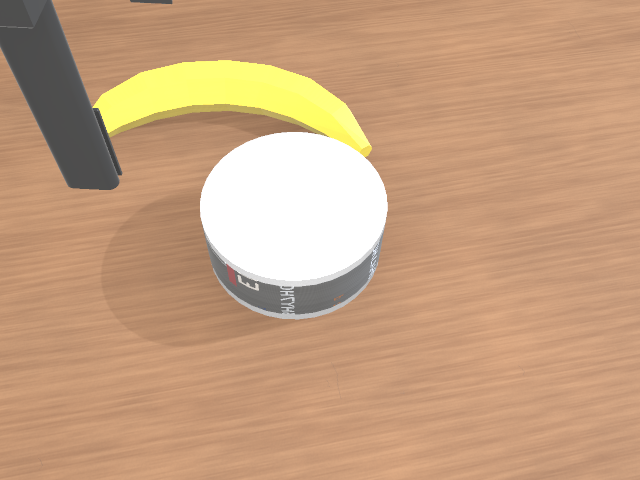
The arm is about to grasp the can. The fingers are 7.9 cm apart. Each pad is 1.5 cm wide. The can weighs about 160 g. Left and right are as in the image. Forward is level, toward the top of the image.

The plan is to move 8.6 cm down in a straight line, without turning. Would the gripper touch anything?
No
